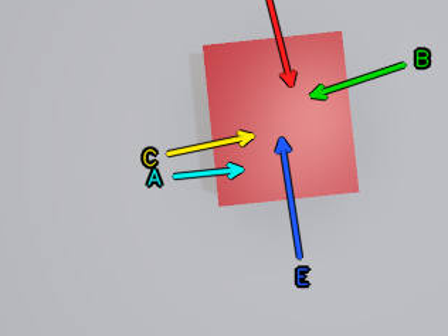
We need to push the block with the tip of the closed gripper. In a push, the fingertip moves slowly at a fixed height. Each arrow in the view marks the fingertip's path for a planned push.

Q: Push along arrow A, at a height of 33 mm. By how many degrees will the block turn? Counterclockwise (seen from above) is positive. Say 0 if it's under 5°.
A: 13
